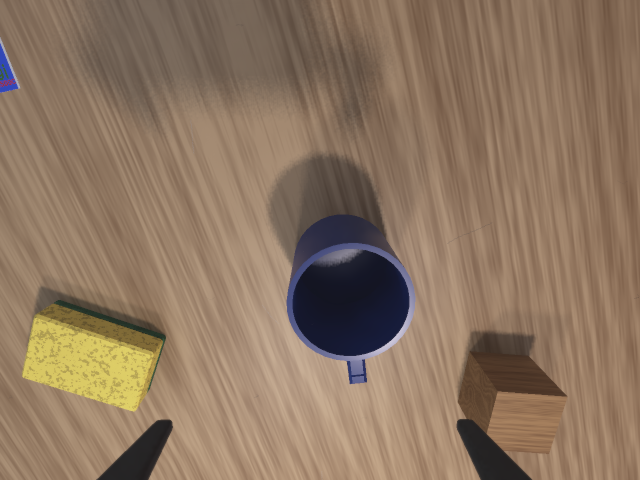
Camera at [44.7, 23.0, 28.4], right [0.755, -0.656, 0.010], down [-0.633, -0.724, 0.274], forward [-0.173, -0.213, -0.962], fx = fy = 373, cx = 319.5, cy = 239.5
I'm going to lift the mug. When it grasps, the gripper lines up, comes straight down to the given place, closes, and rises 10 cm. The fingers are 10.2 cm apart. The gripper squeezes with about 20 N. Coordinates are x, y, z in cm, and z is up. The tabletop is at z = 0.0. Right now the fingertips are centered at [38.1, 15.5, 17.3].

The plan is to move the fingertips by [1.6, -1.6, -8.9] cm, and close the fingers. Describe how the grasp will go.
The fingers miss it, and close on air.

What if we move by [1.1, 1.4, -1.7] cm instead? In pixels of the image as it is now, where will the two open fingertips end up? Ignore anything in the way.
[179, 354] and [442, 354]

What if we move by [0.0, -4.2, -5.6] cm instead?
[270, 394] and [464, 393]

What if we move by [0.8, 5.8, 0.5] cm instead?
[44, 308] and [375, 308]
